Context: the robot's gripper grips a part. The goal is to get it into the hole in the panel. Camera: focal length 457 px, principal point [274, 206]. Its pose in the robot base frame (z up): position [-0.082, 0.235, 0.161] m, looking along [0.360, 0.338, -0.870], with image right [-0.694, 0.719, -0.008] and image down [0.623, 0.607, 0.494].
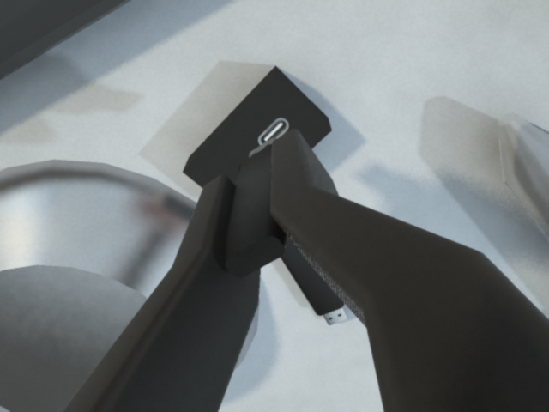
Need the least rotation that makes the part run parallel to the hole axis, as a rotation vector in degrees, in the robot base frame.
[0, 0, 0]
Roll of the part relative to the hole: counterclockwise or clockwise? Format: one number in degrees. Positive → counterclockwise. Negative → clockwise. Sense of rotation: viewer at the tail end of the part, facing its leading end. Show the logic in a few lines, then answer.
Across its leading end, its midline runs from [249, 157] to [278, 139]
Matched to the hole, that would run from [252, 160] to [275, 137]
So it's rolled about 12° clockwise
=> -12
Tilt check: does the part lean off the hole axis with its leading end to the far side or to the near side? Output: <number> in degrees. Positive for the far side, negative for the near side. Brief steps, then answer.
Leading end at [263, 148]
30 mm back along its center line: [258, 212]
If it were straight, that would be at [259, 212]
The difference has a component of 0.3 px to the near side
At about 4.77 px/mm, that's 0.3 / 4.77 = 0.1 mm
Its tail end leans asin(0.1 / 30) = 0° that way
=> 0
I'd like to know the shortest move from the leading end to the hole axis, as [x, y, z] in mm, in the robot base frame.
[0.0, 2.9, 0.0]
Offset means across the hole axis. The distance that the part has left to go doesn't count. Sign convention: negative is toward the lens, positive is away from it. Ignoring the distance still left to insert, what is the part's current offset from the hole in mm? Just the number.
-2.0
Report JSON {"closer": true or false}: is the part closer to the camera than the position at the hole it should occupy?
{"closer": true}
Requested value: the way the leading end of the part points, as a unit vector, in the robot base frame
[0.00, 0.00, -1.00]
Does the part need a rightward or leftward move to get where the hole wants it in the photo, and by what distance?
Rightward, 2.2 mm
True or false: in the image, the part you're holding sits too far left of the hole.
True
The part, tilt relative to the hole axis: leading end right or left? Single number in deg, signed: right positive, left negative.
0
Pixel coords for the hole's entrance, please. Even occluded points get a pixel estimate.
[273, 133]
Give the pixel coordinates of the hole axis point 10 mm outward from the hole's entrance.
[273, 147]
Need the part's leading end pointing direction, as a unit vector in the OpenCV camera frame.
[0.01, -0.49, 0.87]
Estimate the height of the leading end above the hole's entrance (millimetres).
16.2 mm
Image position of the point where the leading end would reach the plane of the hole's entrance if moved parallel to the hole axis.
[265, 125]
